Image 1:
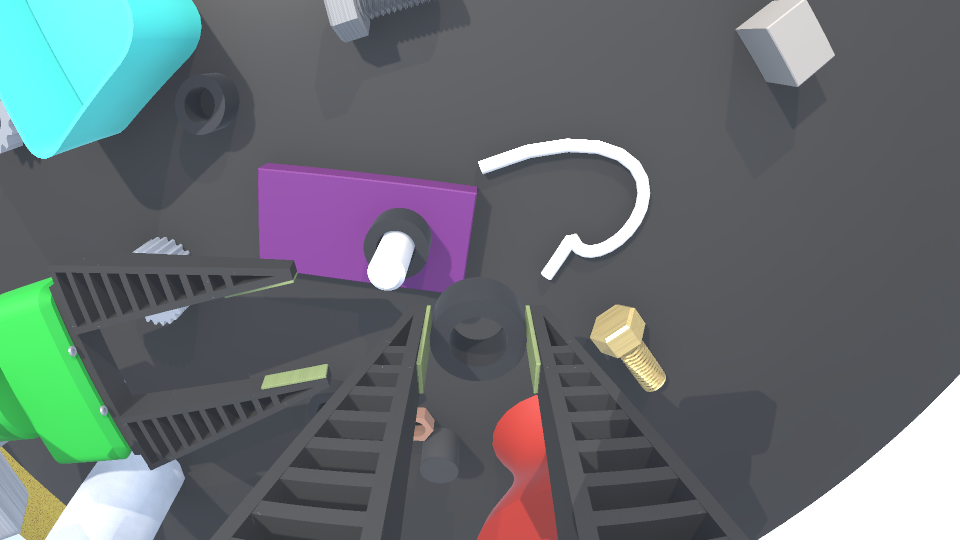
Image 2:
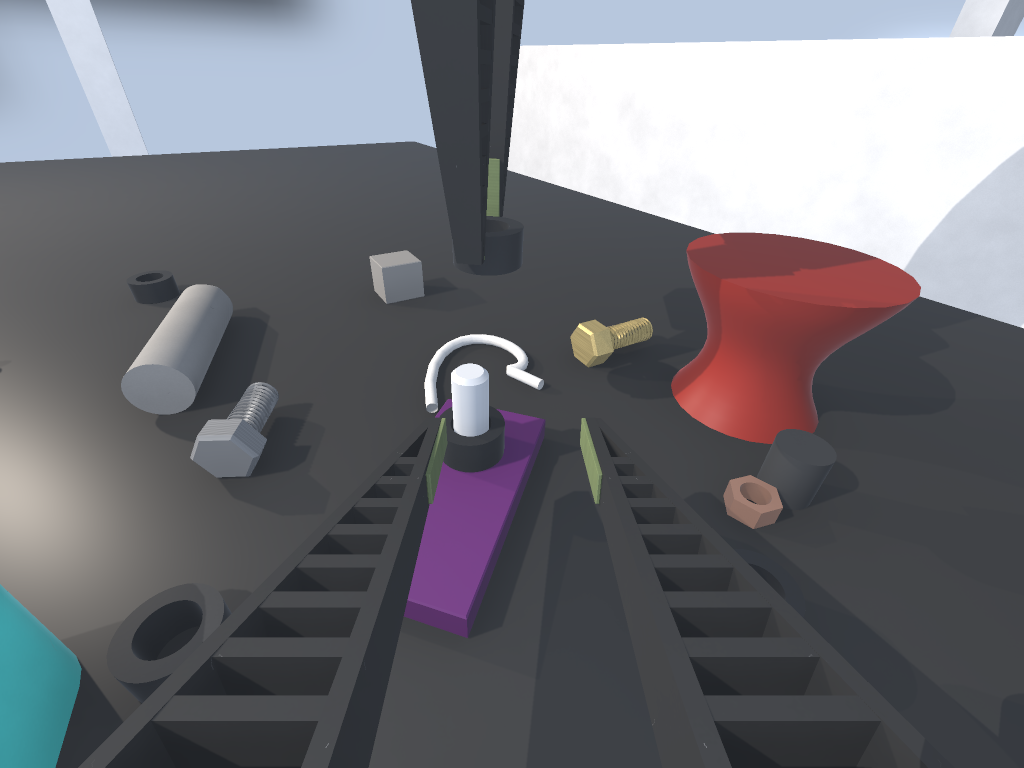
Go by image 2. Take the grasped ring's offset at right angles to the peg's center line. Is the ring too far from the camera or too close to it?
Too far from the camera, by 35.6 mm.
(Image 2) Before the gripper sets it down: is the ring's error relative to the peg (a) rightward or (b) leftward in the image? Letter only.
a
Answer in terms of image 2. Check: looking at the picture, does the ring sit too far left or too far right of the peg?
Too far right
